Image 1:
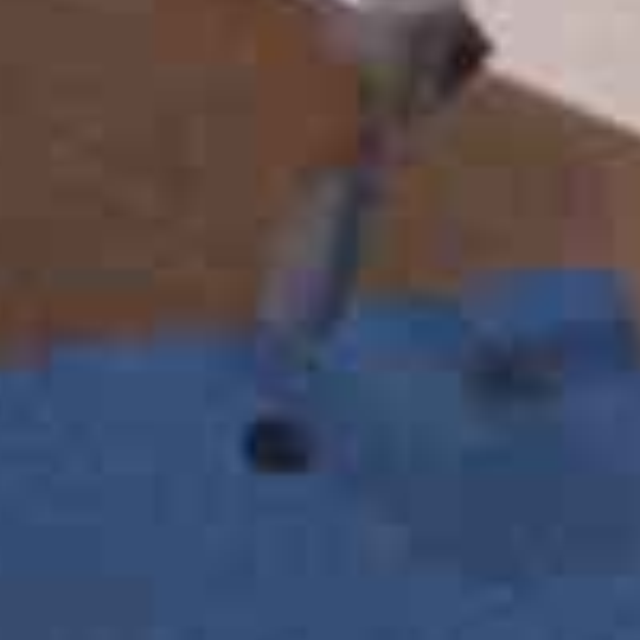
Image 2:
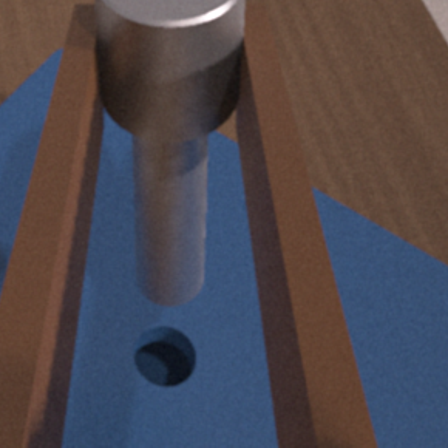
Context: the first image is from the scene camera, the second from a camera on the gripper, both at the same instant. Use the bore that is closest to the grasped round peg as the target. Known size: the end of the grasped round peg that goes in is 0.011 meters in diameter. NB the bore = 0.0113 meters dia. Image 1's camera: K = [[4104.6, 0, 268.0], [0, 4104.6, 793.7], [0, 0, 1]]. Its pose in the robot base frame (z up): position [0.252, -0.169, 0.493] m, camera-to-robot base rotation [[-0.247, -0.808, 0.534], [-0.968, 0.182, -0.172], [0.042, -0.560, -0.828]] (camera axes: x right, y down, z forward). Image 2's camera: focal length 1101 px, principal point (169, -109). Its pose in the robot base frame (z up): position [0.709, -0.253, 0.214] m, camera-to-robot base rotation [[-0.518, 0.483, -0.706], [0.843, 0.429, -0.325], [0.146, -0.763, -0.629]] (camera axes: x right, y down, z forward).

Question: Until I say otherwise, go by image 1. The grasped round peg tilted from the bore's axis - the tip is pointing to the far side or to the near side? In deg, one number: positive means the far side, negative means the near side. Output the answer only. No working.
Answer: -4.4

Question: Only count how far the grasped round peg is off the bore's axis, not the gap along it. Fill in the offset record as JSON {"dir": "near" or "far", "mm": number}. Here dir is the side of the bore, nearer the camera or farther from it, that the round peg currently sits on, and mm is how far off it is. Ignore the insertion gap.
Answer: {"dir": "far", "mm": 2.5}

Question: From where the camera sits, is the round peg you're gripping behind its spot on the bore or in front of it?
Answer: Behind

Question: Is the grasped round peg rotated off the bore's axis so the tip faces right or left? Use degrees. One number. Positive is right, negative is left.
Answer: -7.7

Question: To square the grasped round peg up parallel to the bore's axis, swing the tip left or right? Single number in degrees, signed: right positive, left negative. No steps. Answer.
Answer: +7.7

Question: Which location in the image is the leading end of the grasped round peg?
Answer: (302, 314)

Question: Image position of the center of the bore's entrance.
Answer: (280, 445)

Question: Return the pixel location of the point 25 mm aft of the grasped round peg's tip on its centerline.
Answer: (336, 186)

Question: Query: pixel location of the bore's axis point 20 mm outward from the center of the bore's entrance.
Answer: (286, 355)

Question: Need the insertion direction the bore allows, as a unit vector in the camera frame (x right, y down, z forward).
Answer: [-0.04, 0.56, 0.83]

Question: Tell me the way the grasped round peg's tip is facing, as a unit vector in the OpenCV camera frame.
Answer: [-0.18, 0.61, 0.77]

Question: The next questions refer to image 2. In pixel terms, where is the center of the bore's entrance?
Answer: (165, 356)

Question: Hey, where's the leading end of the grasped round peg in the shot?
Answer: (169, 276)

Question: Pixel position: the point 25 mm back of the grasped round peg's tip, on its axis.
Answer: (169, 175)

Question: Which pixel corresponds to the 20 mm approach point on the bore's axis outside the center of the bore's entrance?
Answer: (182, 296)

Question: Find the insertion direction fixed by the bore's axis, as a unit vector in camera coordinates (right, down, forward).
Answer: [-0.15, 0.76, 0.63]

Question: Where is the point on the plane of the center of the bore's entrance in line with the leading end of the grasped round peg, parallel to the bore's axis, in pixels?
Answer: (148, 356)

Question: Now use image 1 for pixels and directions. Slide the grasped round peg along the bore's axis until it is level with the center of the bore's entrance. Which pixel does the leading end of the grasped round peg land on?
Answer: (293, 432)

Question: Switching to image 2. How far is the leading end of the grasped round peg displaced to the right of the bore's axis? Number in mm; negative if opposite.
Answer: -2.8

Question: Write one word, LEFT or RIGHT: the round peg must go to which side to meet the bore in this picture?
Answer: RIGHT
